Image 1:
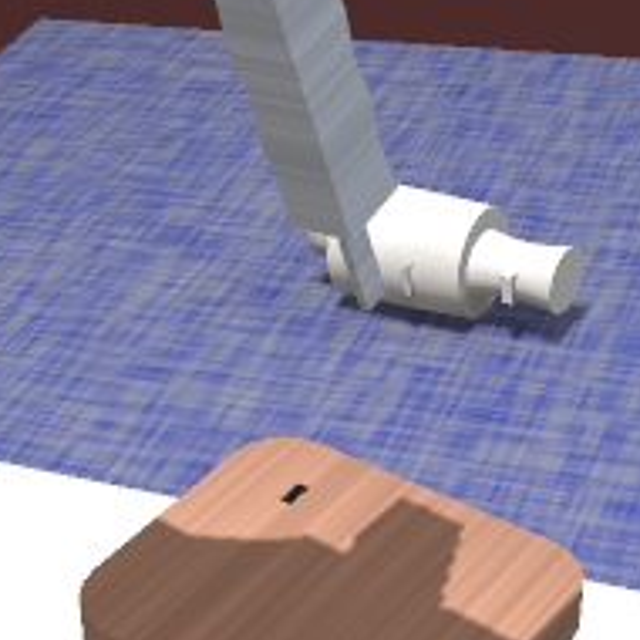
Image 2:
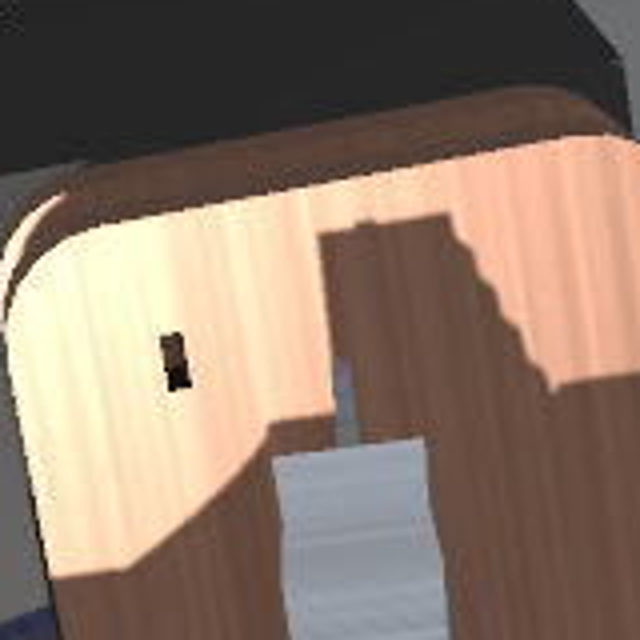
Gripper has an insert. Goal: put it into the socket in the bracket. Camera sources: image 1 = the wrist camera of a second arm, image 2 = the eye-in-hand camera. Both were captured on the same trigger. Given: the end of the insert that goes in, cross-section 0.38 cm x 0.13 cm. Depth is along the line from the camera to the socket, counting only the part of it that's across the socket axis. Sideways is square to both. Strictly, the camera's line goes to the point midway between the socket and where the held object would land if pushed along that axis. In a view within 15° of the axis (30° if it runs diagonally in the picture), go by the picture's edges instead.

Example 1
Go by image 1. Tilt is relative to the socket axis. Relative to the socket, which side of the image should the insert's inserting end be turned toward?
Left
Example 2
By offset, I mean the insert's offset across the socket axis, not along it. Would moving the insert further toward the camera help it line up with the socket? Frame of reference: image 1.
No
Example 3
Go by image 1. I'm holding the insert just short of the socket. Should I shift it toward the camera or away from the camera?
I should shift it away from the camera.
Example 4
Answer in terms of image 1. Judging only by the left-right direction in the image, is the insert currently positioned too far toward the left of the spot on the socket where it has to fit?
No
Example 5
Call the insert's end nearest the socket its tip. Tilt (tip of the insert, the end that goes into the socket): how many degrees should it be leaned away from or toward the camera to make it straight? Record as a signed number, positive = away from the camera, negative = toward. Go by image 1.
-8.8°
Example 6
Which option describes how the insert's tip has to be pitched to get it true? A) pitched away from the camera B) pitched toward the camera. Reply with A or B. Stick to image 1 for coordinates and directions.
B
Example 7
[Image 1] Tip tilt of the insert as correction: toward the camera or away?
As correction, the tip should be tilted 8.8° toward the camera.
